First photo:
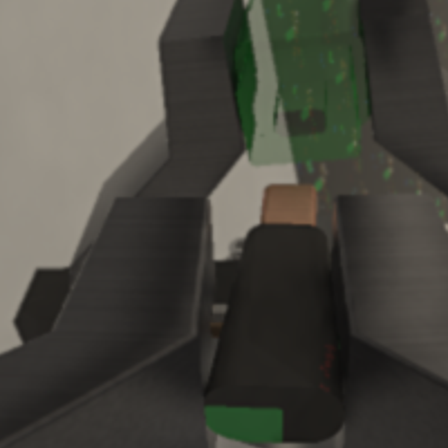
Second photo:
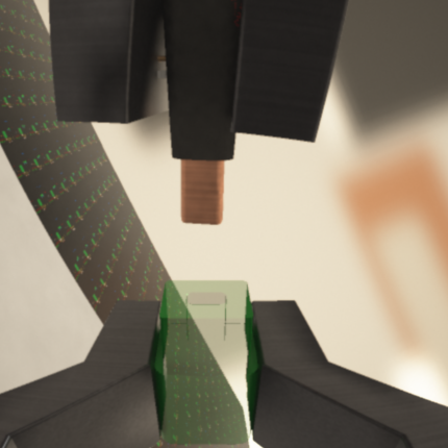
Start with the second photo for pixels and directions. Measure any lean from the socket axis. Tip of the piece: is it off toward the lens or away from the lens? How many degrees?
Toward the lens, 2°

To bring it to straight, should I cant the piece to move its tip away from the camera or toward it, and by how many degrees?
Tip away from the camera, 2°

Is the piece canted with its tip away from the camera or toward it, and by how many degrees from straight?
Tip toward the camera, 2°

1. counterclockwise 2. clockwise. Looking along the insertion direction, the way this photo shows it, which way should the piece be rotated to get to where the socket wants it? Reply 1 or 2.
1

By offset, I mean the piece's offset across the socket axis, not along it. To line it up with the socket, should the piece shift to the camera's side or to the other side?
the other side
